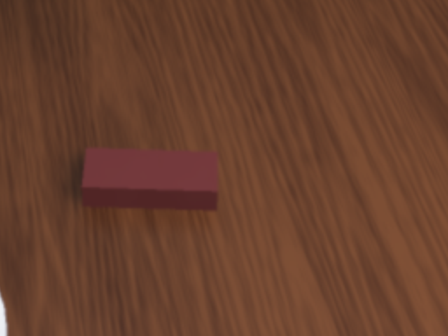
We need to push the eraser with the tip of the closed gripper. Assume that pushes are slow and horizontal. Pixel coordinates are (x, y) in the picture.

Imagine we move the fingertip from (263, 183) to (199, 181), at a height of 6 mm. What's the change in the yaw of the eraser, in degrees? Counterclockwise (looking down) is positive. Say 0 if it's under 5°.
0

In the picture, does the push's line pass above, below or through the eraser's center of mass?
Through it
